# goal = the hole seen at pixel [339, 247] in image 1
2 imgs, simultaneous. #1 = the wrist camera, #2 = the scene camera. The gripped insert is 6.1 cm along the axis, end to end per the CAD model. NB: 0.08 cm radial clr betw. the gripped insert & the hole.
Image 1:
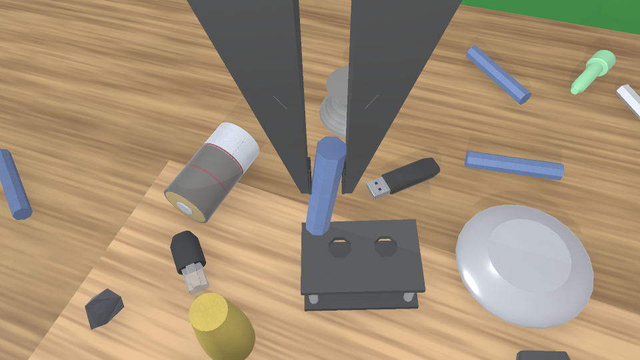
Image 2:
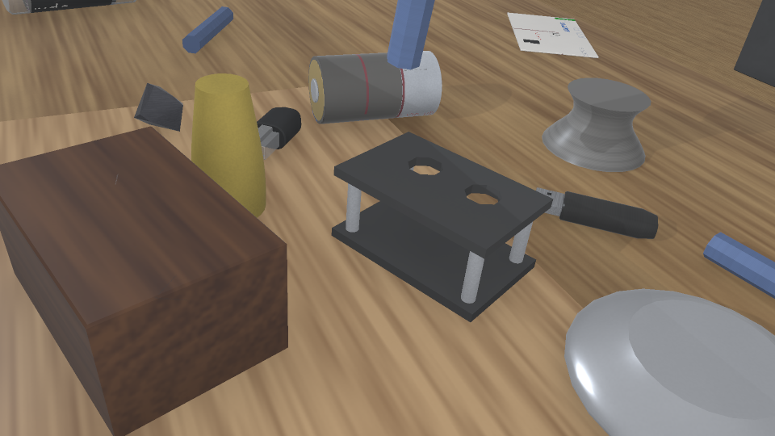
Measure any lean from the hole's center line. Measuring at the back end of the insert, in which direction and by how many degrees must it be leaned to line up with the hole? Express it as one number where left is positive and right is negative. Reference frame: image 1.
+8°

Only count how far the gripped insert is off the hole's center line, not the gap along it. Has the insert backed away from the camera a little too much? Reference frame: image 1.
No

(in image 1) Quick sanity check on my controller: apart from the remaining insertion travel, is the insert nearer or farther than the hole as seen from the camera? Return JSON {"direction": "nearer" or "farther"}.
{"direction": "nearer"}

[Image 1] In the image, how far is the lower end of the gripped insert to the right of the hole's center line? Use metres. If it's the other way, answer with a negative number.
-0.0109

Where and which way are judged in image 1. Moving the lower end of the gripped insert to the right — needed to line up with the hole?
yes
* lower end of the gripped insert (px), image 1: (317, 225)
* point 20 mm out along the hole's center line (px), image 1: (339, 230)
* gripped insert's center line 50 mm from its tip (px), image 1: (328, 165)
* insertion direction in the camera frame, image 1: [0.04, 0.55, 0.83]
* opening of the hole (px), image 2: (425, 165)
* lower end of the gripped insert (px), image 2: (403, 61)
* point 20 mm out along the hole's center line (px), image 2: (432, 115)
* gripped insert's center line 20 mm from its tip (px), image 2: (415, 3)
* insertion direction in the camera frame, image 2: [-0.08, 0.82, 0.57]
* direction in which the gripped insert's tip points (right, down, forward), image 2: [-0.18, 0.75, 0.64]
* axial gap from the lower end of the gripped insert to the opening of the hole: 0.0376 m
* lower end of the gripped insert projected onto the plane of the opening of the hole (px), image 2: (393, 159)
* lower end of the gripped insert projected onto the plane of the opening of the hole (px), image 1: (320, 257)

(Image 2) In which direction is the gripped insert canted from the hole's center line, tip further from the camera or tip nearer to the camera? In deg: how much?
further, 5 deg

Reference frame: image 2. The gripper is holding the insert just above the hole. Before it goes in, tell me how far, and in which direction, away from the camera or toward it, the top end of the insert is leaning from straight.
5 degrees, toward the camera
